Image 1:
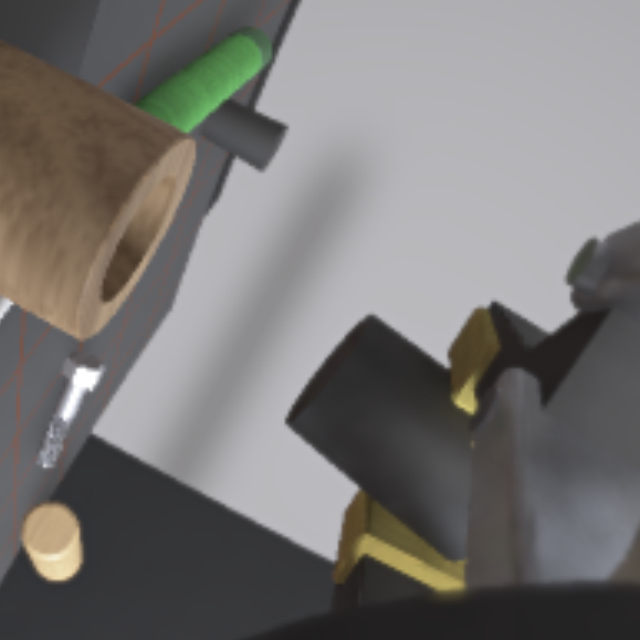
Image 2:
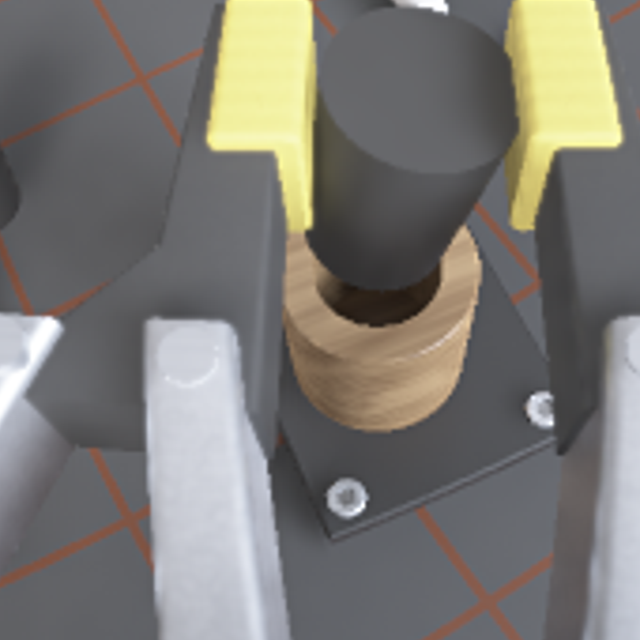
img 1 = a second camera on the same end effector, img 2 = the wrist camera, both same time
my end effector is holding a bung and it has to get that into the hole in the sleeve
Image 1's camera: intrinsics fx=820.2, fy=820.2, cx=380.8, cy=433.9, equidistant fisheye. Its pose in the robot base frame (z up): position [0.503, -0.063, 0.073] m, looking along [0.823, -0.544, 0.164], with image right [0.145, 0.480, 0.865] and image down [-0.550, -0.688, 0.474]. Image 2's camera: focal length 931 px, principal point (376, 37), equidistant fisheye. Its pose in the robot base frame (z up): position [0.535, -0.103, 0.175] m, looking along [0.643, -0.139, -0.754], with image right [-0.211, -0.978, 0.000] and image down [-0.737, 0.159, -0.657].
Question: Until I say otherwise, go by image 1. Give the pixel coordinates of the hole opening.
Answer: (138, 239)
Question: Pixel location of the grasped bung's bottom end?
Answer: (328, 368)
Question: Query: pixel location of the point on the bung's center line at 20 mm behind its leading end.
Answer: (452, 466)
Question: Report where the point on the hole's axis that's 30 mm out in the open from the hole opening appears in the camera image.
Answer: (335, 347)
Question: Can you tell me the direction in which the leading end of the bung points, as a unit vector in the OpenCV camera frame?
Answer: [-0.77, -0.60, -0.22]
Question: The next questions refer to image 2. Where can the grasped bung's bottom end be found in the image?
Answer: (376, 224)
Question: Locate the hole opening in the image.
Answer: (377, 267)
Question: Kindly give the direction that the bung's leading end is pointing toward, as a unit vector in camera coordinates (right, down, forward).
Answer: [-0.17, 0.64, 0.75]
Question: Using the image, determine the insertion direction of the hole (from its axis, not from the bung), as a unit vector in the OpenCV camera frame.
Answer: [0.00, 0.66, 0.75]
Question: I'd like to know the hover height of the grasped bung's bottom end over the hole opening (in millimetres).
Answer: 30 mm
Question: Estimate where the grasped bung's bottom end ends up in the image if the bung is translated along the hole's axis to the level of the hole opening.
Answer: (376, 325)
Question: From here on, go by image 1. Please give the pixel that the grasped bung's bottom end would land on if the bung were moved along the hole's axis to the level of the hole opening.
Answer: (114, 251)
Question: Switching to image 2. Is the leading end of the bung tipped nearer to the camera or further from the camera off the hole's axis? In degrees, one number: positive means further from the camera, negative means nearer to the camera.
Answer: 0
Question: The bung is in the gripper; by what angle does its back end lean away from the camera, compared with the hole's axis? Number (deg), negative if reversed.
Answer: 0
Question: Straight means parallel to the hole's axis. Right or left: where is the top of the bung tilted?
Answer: right
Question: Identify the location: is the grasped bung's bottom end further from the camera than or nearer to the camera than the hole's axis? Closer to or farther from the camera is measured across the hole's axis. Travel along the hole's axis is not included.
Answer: Nearer
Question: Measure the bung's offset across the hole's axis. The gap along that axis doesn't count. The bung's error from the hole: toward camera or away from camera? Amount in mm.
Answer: Toward camera, 10 mm.
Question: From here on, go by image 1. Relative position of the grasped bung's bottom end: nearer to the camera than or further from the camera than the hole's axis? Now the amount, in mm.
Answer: Nearer, 9 mm
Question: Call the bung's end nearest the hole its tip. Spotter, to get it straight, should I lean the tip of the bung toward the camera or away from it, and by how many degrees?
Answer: Away from the camera, 3°
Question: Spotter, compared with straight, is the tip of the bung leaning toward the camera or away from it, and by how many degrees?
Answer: Toward the camera, 3°
